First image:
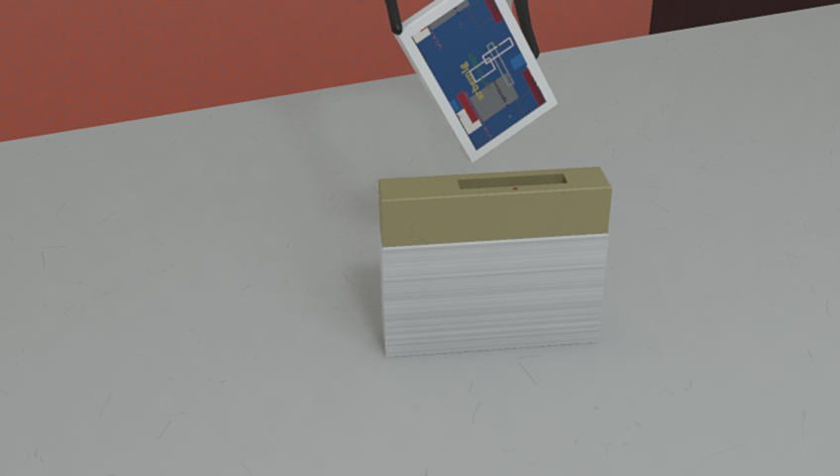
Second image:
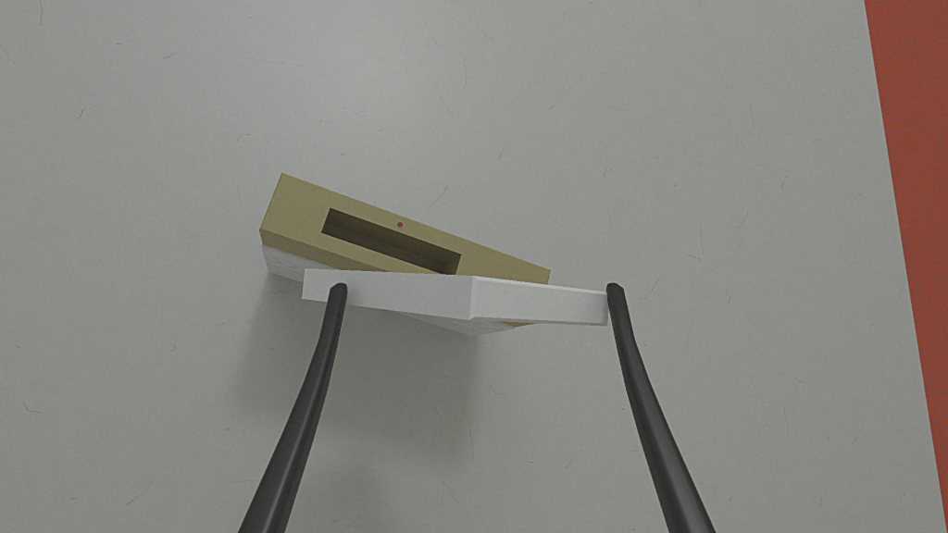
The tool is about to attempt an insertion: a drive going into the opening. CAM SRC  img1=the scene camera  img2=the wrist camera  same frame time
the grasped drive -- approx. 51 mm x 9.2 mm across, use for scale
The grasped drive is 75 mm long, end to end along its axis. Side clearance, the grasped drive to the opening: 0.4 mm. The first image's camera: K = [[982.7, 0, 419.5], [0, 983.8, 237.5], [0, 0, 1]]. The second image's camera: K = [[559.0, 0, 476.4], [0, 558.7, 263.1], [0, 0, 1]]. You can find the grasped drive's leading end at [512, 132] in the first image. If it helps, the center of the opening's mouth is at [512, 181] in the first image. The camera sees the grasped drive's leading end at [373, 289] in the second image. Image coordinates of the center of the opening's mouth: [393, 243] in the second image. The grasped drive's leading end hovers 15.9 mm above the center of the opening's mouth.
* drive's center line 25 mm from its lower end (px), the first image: [489, 90]
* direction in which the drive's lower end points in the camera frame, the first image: [0.48, 0.74, 0.47]
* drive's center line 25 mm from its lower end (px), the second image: [419, 293]
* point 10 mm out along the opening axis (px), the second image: [398, 238]
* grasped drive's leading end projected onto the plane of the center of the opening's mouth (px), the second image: [367, 295]
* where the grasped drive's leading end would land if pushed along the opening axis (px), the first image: [511, 161]
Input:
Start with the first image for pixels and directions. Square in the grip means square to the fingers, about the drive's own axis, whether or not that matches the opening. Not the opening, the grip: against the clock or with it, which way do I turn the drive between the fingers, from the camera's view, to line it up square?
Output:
against
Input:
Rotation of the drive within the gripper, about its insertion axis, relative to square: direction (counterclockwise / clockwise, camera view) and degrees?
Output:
clockwise, 7°
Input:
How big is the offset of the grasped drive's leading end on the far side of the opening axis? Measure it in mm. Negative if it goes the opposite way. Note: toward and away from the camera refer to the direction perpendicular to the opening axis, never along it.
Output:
21
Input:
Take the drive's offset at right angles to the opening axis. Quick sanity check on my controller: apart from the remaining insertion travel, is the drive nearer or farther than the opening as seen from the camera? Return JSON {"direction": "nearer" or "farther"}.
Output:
{"direction": "farther"}
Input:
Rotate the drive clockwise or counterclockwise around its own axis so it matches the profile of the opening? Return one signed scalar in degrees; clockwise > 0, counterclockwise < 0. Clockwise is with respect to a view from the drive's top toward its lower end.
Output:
15
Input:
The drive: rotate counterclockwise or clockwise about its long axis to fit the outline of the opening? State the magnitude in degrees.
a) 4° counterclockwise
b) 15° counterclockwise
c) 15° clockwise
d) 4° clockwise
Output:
c
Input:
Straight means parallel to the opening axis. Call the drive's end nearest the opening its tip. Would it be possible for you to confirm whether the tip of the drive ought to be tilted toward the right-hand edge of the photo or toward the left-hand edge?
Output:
It ought to be tilted toward the left-hand edge.
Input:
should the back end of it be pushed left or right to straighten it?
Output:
right
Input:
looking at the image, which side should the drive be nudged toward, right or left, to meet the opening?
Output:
right
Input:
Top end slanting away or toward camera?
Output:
toward
